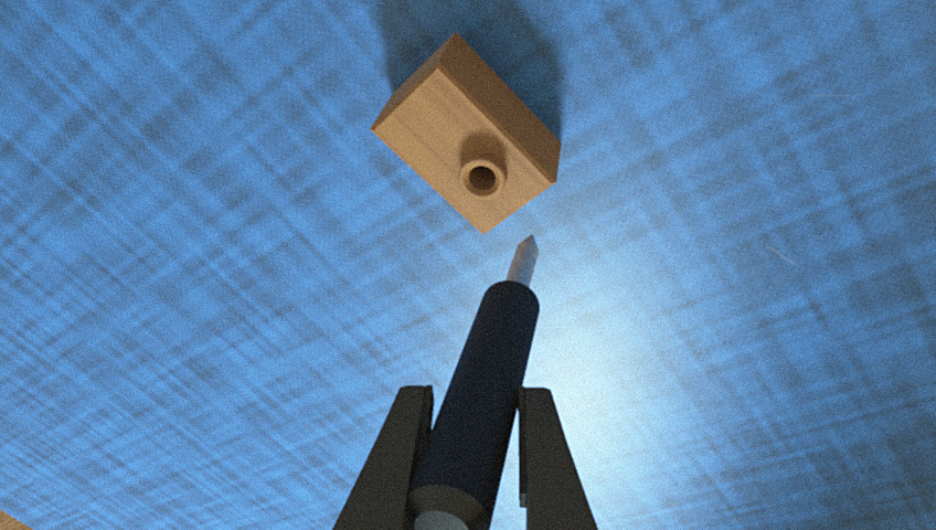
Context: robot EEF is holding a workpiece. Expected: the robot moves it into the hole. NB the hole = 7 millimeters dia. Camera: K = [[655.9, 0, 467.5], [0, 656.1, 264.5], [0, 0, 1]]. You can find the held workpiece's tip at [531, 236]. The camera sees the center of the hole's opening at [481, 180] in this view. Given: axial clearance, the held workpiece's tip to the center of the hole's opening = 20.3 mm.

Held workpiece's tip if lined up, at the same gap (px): [467, 225]
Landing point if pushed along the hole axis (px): [540, 189]

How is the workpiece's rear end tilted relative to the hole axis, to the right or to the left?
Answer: Left

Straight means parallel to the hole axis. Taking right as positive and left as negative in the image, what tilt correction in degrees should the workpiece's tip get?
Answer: -4°
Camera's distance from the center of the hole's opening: 16.5 cm

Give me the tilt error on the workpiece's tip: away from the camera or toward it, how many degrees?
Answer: Away from the camera, 9°

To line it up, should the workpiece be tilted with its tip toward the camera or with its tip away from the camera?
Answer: Tilt it 9° with its tip toward the camera.
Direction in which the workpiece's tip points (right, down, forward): [0.21, -0.47, 0.86]
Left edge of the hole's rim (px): [467, 177]
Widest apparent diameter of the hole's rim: 28 px
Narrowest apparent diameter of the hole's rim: 24 px
